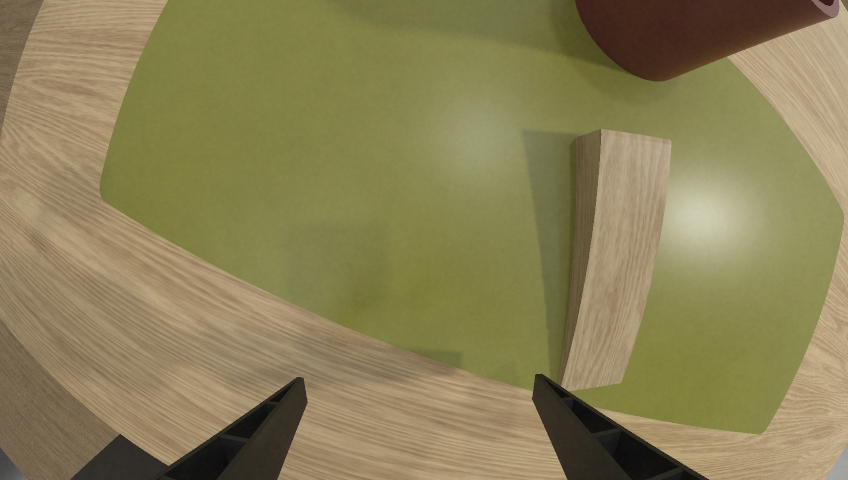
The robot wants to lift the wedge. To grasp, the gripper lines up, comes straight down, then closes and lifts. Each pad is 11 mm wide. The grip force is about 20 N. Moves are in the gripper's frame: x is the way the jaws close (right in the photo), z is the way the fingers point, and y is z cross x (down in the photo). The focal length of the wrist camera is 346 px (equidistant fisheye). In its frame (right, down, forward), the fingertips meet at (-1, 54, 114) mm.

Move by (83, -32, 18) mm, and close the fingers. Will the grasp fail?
No.

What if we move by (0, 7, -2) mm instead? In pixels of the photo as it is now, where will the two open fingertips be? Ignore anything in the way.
(306, 409) and (533, 405)

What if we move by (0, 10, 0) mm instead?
(309, 411) and (530, 408)

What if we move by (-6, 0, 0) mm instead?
(291, 389) and (519, 389)
